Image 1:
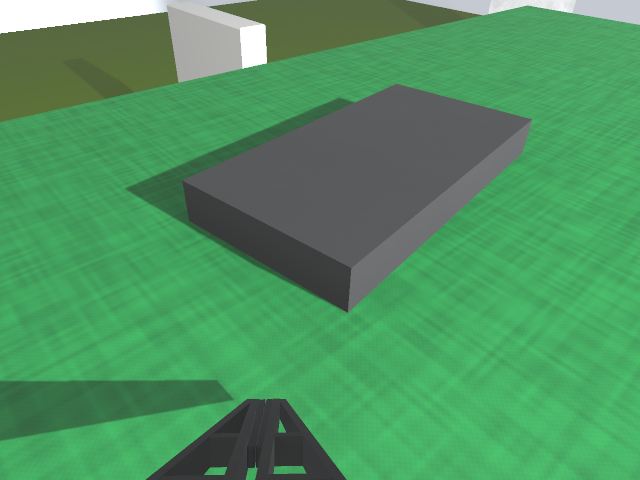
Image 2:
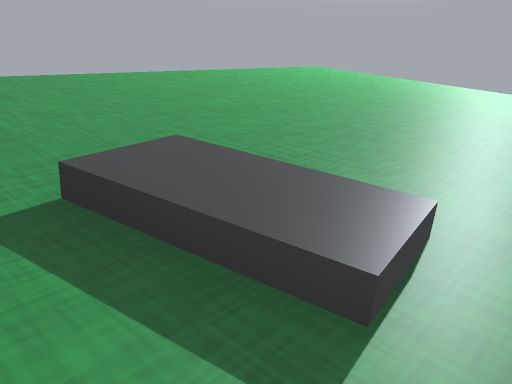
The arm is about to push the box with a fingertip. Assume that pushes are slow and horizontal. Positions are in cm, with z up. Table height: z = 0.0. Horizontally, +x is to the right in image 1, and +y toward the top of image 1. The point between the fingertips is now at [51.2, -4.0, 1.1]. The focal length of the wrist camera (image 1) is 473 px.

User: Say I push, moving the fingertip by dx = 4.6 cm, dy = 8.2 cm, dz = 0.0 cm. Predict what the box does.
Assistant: It slides, and turns counterclockwise by about 5° (seen from above).

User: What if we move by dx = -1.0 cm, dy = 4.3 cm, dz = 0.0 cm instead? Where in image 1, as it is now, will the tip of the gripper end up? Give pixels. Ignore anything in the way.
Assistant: [248, 297]
